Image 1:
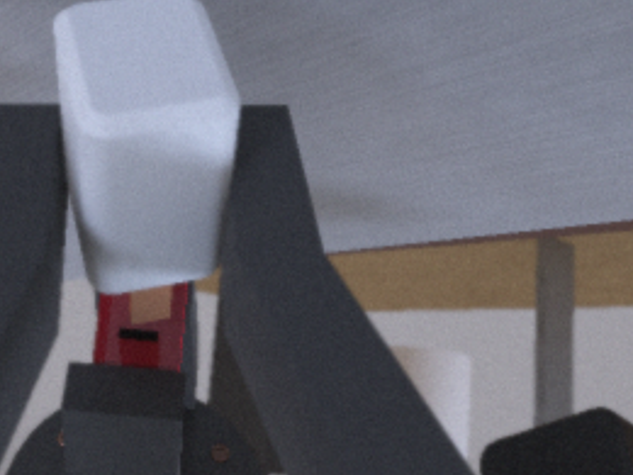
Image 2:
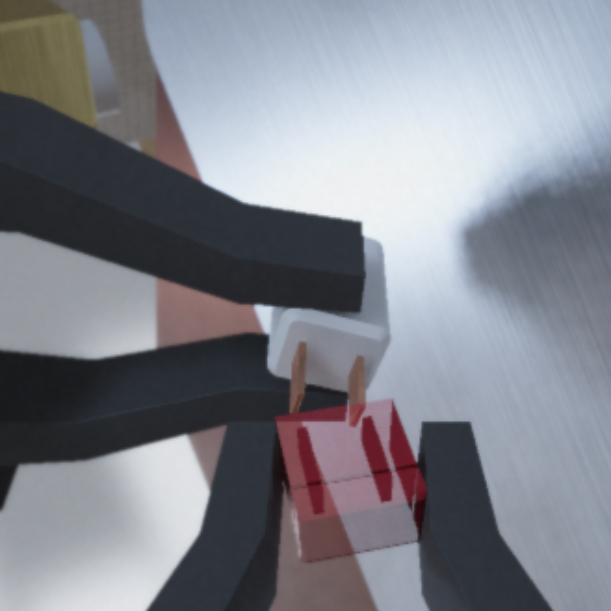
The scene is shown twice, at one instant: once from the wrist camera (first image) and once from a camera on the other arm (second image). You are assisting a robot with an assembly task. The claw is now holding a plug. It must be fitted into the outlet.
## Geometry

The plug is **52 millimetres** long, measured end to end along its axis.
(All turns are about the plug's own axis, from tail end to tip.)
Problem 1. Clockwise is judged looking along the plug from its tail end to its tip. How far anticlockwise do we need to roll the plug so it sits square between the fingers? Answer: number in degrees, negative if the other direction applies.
-12
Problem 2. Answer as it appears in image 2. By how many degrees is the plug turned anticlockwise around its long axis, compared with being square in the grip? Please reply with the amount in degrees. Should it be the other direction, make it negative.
-12
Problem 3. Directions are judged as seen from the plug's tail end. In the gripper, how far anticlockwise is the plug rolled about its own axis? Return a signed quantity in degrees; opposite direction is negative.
12
